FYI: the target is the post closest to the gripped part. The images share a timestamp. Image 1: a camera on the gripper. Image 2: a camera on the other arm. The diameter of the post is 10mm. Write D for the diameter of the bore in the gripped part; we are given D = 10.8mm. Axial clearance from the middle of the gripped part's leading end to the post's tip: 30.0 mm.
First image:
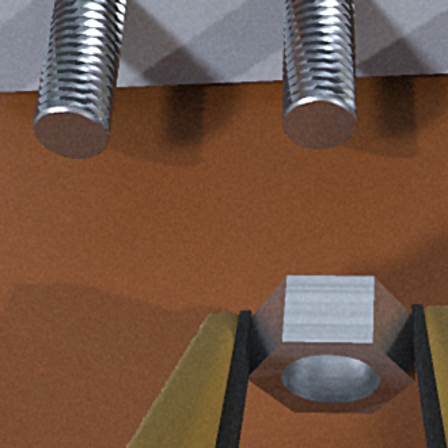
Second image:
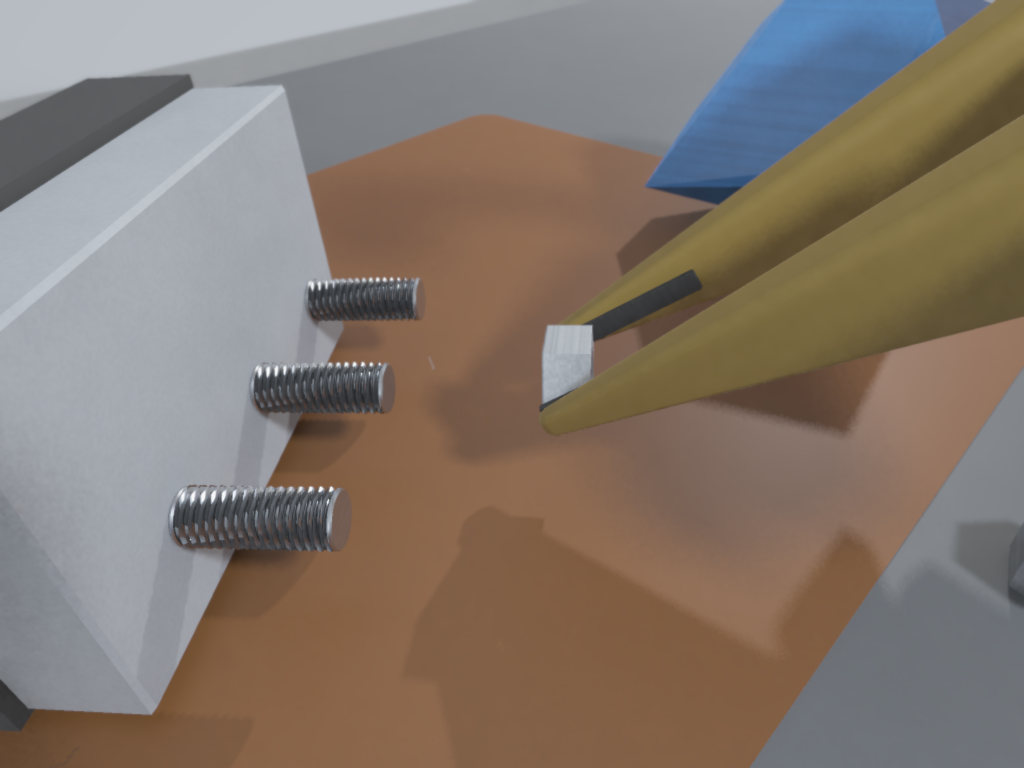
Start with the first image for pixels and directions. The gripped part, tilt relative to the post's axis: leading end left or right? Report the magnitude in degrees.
2° right
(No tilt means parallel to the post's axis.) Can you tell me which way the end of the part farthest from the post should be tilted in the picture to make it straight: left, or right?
Right
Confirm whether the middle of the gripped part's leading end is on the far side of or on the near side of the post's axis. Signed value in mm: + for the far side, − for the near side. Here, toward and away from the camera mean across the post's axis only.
-2.0
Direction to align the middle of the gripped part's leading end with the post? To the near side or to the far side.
far side
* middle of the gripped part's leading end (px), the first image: x=333, y=314
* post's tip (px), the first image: x=319, y=125
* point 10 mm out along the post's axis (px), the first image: x=319, y=186
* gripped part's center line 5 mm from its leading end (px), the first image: x=331, y=352
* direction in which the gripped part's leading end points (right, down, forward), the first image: [0.03, -0.88, 0.47]
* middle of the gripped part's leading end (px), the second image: x=546, y=375
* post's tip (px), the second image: x=389, y=388
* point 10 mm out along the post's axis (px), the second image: x=440, y=388
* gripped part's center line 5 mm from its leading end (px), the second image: x=573, y=375
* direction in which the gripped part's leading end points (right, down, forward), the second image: [-0.99, -0.01, 0.14]
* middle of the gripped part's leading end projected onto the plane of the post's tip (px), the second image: x=389, y=374
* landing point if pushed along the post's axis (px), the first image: x=332, y=114
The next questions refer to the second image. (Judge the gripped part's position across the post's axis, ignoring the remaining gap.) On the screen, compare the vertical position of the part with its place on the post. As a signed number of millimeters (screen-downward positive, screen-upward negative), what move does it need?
+2.6 mm
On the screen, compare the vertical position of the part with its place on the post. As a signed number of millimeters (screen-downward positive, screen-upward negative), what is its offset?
-2.6 mm
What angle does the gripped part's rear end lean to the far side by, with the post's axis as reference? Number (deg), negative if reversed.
-3
